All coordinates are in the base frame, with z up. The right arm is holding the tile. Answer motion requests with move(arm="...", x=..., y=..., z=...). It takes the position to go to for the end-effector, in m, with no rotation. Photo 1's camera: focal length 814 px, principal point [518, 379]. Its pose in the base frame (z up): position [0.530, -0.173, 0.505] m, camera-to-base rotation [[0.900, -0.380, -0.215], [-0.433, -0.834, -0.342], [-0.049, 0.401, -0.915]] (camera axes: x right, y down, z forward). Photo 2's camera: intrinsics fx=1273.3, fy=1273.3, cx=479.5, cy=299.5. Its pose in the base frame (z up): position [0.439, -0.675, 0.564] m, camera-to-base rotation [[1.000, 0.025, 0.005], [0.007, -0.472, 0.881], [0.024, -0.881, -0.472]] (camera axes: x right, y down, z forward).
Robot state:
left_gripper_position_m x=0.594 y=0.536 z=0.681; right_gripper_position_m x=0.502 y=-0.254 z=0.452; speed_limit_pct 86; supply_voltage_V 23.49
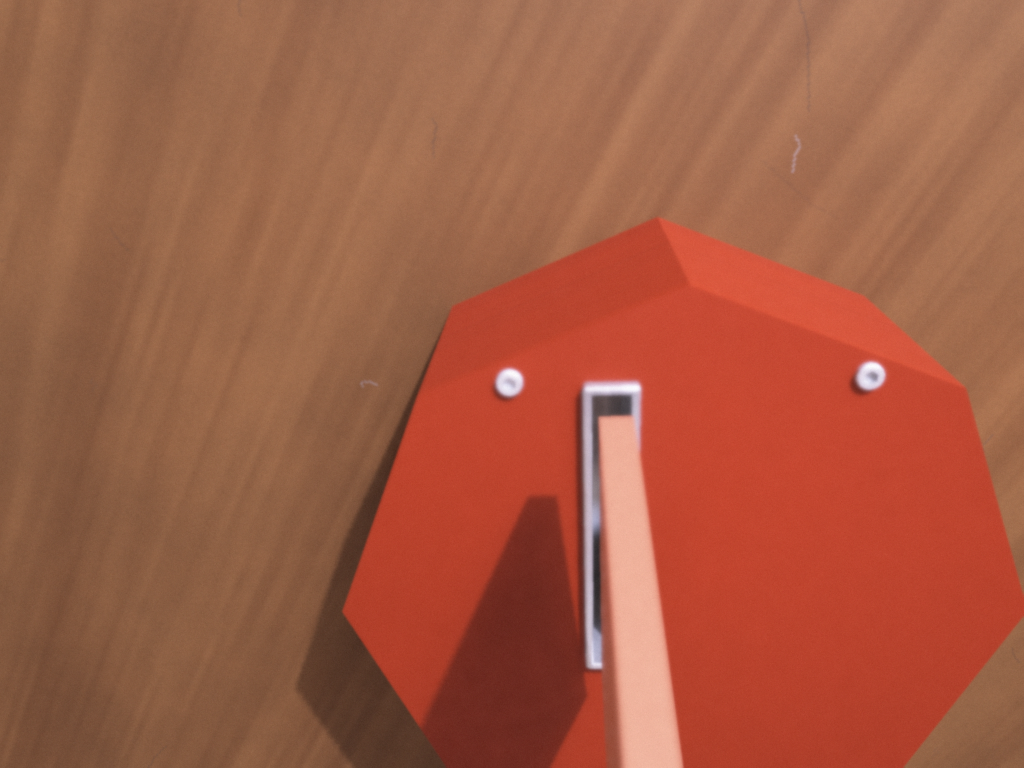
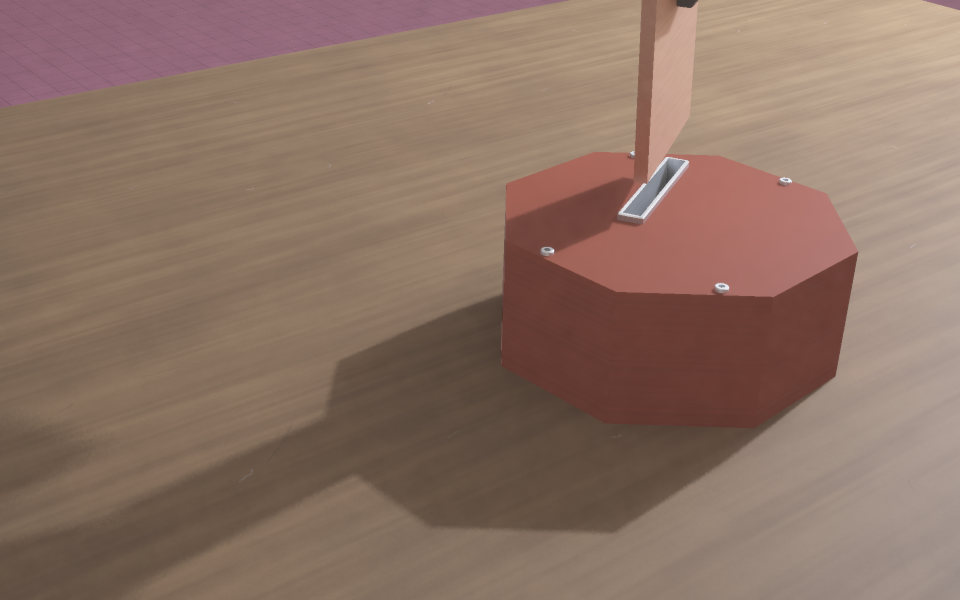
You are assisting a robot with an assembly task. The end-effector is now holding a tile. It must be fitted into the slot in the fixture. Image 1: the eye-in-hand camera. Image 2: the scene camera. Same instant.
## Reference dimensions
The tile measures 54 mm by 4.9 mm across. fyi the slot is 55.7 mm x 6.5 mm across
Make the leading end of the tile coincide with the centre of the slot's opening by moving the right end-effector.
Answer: move(arm="right", x=0.500, y=-0.259, z=0.440)
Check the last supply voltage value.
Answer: 23.49 V
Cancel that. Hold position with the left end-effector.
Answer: move(arm="left", x=0.594, y=0.536, z=0.681)
